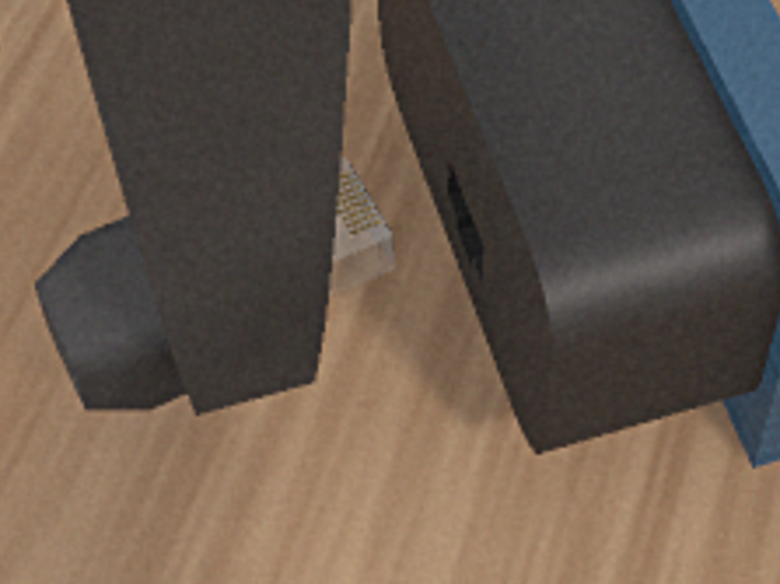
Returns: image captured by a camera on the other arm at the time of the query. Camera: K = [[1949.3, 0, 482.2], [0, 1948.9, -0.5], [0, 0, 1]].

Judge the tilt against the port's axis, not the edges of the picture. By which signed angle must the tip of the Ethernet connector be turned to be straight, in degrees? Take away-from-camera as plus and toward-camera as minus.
-5°
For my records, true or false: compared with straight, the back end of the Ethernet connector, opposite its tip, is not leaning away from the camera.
True
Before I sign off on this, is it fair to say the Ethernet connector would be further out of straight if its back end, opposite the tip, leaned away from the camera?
No
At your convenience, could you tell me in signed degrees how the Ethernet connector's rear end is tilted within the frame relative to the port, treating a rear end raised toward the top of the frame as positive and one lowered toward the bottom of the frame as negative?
-9°
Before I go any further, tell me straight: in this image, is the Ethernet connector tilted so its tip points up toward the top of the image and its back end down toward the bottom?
Yes
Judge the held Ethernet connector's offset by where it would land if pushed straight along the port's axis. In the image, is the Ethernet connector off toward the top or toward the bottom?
Top
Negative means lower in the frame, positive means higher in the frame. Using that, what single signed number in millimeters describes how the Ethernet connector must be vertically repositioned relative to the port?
-3.5 mm
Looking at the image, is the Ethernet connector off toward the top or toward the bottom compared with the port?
It's off toward the top of the image.
